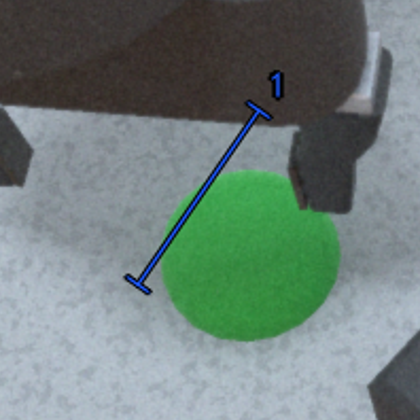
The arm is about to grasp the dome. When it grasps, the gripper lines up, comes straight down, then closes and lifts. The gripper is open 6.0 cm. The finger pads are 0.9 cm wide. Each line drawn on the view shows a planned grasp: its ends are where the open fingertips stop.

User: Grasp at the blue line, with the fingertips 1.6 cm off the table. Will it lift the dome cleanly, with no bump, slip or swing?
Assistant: No
